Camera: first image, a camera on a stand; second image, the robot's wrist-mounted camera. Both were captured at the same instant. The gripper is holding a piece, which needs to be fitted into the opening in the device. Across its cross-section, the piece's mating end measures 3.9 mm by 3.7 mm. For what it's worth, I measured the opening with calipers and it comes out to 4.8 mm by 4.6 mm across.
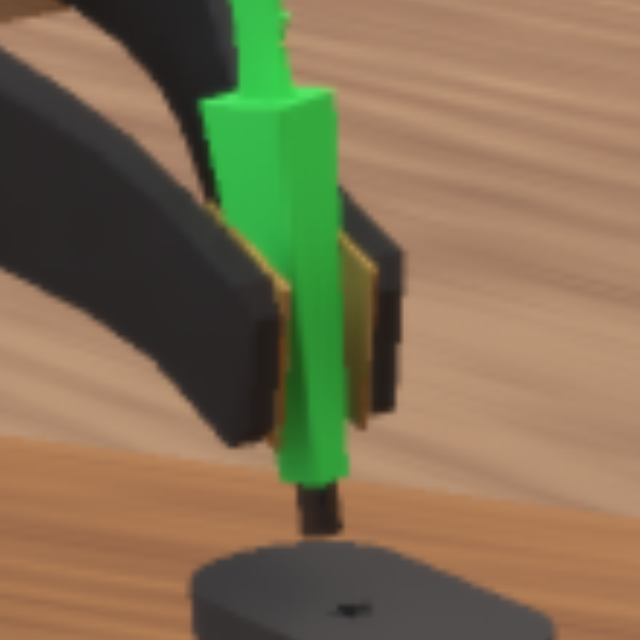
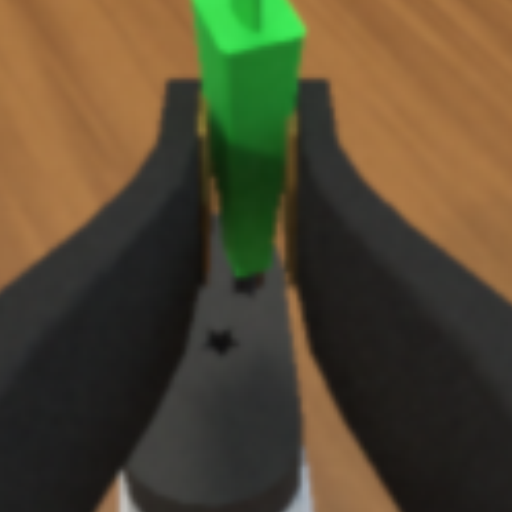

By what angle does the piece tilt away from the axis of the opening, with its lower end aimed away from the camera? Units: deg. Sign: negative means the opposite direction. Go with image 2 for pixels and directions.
3
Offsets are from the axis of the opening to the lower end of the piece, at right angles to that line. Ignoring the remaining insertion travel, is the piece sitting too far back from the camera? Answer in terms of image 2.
Yes.
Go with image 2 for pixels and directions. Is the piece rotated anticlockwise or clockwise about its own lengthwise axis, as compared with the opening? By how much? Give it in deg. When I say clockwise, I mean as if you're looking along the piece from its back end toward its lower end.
Hard to tell from this view: probably between 8 degrees clockwise and 31 degrees anticlockwise. A closer look or another angle would help.
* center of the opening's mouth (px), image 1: (352, 610)
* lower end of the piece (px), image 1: (321, 534)
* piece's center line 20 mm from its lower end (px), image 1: (294, 319)
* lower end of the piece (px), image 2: (247, 286)
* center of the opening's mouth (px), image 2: (220, 341)
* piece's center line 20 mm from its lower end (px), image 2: (246, 164)
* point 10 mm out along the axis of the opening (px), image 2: (218, 285)
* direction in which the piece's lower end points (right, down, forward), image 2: [0.00, 0.77, 0.64]
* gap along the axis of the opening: 8.2 mm
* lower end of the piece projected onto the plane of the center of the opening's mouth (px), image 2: (247, 332)
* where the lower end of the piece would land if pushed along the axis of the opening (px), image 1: (328, 620)
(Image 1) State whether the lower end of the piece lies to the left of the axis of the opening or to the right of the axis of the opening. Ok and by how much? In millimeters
2.3 mm left
